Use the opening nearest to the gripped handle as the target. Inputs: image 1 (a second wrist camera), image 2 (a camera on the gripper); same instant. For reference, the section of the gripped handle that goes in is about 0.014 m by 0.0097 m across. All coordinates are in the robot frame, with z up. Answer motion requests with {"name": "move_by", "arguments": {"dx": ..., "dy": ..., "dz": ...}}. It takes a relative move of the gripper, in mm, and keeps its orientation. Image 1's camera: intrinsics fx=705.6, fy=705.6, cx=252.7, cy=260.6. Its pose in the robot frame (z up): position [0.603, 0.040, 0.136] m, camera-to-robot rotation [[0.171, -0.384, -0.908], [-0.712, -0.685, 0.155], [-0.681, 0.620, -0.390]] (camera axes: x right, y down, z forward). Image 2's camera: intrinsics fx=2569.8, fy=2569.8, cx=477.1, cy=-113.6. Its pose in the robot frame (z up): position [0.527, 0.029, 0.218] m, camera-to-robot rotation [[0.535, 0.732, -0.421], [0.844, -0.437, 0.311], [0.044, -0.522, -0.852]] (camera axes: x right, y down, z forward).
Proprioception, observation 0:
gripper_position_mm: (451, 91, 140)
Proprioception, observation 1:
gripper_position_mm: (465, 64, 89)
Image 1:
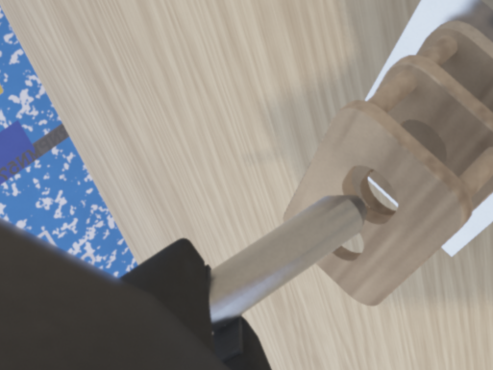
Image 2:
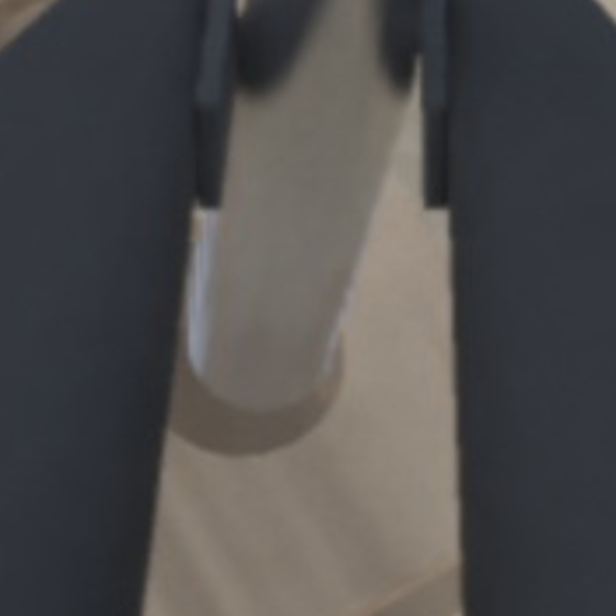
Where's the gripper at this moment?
(465, 64, 89)
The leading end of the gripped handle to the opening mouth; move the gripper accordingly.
{"name": "move_by", "arguments": {"dx": -4, "dy": 0, "dz": -7}}
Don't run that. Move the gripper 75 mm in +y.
{"name": "move_by", "arguments": {"dx": 0, "dy": 75, "dz": 0}}
